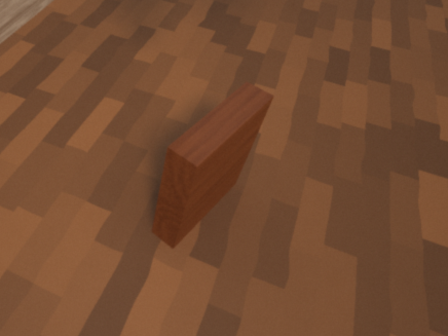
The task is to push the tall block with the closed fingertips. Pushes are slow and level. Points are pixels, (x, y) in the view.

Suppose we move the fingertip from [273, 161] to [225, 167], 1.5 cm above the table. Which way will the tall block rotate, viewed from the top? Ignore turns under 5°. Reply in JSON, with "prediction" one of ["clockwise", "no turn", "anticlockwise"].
{"prediction": "anticlockwise"}
